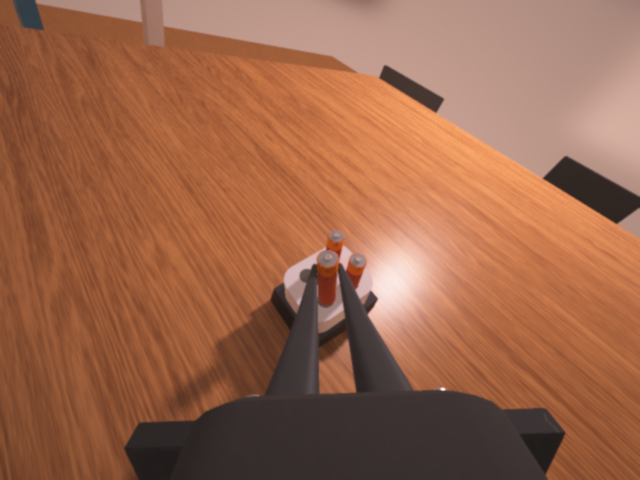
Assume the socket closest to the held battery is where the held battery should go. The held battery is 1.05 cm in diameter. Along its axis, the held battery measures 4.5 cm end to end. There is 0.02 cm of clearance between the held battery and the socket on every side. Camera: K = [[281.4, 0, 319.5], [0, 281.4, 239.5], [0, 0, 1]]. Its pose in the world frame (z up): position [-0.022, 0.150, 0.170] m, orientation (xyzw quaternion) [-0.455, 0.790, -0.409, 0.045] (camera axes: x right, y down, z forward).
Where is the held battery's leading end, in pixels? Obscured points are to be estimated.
(326, 297)
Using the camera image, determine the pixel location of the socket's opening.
(325, 299)
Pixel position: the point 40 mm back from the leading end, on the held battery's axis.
(327, 262)
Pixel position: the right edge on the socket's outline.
(333, 301)
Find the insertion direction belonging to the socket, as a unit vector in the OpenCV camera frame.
[-0.06, 0.58, 0.81]
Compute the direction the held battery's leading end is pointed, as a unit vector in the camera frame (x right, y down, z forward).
[0.01, 0.59, 0.81]
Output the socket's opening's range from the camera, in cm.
18.6 cm
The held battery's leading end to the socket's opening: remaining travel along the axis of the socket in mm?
12 mm
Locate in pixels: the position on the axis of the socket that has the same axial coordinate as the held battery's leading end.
(327, 291)
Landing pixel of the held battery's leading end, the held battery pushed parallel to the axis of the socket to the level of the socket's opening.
(325, 305)
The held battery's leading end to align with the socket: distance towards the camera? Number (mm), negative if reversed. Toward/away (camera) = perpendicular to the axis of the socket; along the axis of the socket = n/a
-4
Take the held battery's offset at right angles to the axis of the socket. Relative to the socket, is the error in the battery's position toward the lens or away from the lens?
Toward the lens
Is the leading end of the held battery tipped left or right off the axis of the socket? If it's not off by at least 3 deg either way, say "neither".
right
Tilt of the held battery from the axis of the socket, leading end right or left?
right
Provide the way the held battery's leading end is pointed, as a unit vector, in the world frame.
[-0.05, -0.35, -0.94]
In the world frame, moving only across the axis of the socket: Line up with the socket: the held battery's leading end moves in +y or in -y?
-y
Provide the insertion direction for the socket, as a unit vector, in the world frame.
[0.00, -0.30, -0.95]
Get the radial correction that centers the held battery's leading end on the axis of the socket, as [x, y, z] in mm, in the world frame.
[3.0, -2.2, 0.7]
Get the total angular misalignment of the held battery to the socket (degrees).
4.2 deg
